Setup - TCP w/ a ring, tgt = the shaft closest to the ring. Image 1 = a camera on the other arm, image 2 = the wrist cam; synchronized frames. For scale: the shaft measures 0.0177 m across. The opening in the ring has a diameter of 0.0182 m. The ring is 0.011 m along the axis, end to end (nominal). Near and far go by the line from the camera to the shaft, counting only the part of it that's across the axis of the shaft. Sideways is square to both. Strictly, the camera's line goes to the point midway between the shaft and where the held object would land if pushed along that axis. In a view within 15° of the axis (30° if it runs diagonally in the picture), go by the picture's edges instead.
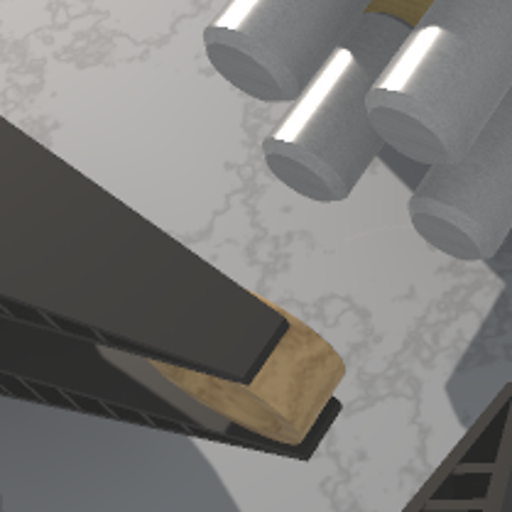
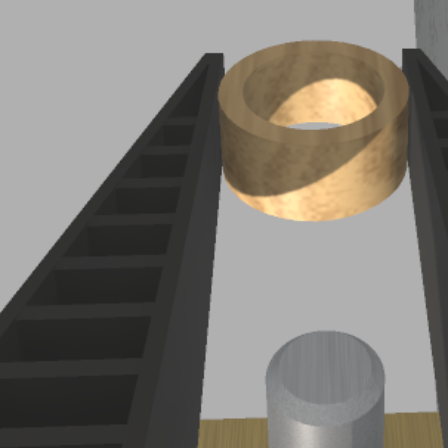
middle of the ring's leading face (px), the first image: [271, 328]
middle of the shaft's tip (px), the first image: [408, 136]
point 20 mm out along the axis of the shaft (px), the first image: [337, 238]
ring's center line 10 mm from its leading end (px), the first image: [229, 387]
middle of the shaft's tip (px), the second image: [325, 366]
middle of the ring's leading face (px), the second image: [315, 161]
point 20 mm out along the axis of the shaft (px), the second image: [323, 259]
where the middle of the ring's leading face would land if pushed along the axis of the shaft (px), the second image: [319, 366]
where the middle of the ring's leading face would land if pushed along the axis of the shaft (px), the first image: [406, 133]
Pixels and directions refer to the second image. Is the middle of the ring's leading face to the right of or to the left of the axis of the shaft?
left
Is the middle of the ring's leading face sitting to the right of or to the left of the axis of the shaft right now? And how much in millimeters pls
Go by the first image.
0 mm
